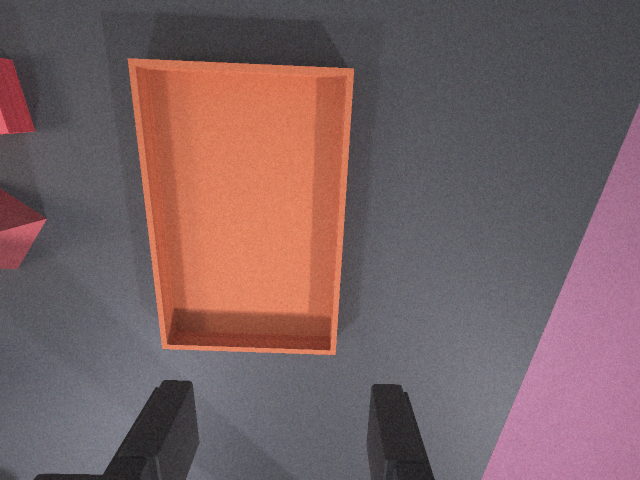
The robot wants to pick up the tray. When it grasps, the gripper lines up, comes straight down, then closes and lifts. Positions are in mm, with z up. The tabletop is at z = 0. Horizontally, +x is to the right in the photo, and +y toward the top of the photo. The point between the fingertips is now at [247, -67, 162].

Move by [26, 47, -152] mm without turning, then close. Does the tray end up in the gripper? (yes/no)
yes
